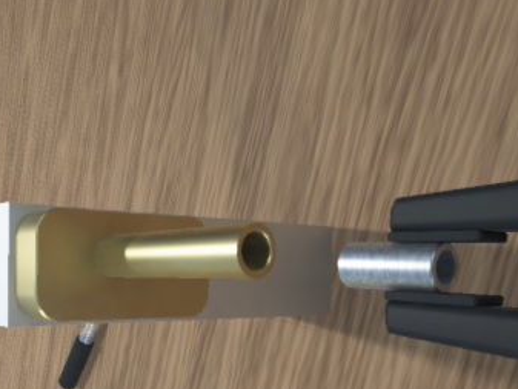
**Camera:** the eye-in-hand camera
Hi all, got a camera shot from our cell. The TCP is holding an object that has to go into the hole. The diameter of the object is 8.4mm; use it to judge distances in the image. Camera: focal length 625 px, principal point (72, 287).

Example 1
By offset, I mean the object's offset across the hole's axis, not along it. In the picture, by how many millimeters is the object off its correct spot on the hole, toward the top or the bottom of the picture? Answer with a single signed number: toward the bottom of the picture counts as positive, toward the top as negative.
+3.3 mm
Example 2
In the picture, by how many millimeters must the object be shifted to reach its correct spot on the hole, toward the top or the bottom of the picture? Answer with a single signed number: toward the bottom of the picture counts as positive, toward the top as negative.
-3.3 mm
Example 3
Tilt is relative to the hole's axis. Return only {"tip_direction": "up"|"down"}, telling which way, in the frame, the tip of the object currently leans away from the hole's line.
{"tip_direction": "up"}
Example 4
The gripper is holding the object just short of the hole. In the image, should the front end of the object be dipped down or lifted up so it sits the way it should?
down
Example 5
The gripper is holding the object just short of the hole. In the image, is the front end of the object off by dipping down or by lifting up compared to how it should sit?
up
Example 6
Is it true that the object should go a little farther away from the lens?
Yes
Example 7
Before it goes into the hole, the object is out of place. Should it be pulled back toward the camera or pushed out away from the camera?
Pushed out
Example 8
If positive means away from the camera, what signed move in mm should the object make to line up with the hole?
+0.7 mm
